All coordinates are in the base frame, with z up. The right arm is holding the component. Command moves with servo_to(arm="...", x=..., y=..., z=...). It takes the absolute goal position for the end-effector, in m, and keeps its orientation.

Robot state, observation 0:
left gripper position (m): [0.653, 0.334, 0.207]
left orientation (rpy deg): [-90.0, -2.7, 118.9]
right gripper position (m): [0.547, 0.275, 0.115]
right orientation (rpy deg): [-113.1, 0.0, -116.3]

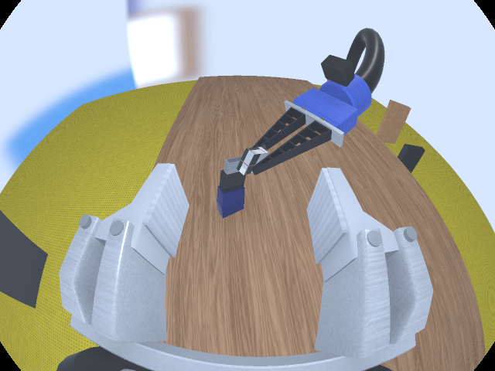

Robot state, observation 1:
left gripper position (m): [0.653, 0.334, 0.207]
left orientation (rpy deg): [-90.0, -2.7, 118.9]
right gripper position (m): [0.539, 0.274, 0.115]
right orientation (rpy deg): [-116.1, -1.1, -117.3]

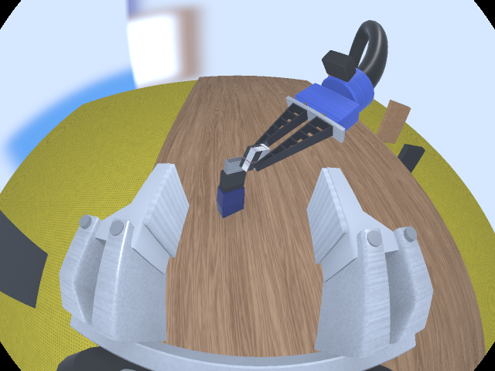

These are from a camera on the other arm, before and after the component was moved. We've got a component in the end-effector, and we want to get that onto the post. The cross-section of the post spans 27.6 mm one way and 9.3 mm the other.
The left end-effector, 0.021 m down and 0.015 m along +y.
servo_to(arm="left", x=0.653, y=0.349, z=0.186)
